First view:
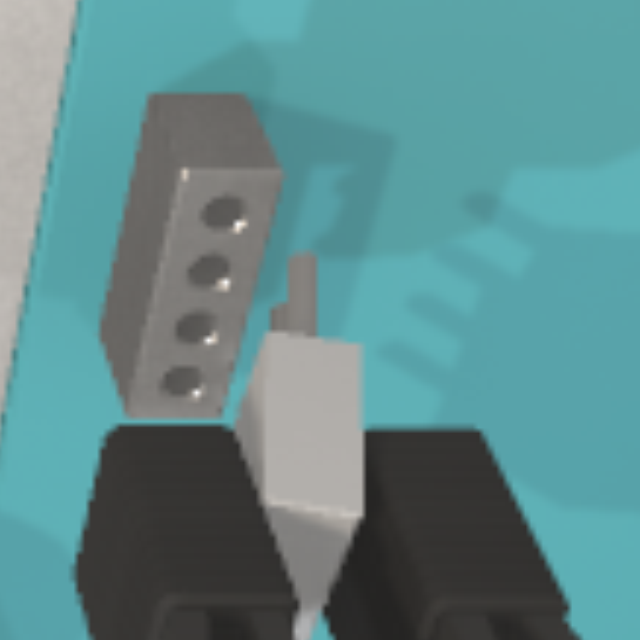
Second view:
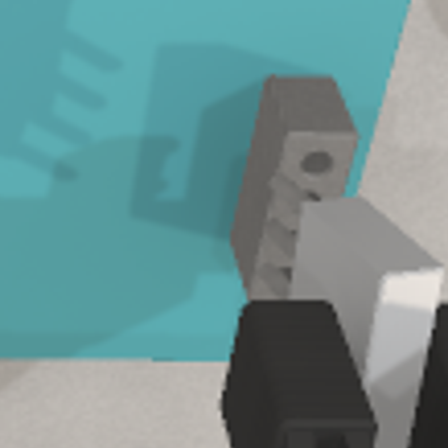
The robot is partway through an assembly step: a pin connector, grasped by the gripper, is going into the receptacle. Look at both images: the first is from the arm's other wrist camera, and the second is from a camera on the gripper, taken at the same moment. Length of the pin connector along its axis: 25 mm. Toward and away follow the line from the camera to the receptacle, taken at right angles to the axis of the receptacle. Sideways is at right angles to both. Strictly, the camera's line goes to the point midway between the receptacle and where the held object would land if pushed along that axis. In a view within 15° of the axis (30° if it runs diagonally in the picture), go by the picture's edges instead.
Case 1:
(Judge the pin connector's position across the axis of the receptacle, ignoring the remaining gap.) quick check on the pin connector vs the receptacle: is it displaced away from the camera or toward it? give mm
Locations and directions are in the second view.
toward the camera, 1.8 mm

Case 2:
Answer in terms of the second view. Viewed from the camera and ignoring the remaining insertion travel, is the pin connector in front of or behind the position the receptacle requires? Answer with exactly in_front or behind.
in_front

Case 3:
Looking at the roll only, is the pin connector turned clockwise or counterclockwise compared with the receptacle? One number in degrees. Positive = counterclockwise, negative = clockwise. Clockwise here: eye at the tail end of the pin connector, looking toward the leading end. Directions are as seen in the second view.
0

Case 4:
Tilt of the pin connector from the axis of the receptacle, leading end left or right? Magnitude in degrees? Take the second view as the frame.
16° left

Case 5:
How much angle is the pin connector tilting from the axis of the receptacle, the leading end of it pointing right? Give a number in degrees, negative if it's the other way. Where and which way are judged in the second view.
-16

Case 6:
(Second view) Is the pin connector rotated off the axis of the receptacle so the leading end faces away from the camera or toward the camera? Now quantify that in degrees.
5° away

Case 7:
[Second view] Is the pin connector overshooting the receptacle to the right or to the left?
left

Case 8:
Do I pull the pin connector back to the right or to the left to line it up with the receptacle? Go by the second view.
right
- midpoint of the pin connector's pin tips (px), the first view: (277, 336)
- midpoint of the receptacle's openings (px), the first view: (203, 301)
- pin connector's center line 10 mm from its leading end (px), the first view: (275, 437)
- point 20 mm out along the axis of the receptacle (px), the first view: (272, 472)
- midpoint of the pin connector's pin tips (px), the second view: (269, 248)
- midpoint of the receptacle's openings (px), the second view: (301, 223)
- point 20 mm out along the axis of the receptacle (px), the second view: (347, 350)
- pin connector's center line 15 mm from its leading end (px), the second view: (339, 319)
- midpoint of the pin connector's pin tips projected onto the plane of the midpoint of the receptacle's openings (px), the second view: (260, 223)
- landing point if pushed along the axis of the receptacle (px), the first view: (262, 302)
